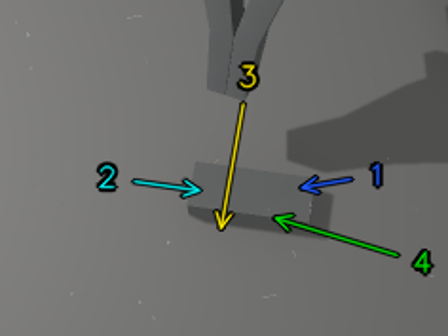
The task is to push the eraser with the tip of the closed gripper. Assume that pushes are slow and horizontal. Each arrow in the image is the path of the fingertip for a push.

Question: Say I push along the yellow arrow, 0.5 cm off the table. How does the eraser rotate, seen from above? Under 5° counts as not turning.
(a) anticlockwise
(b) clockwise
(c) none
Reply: a
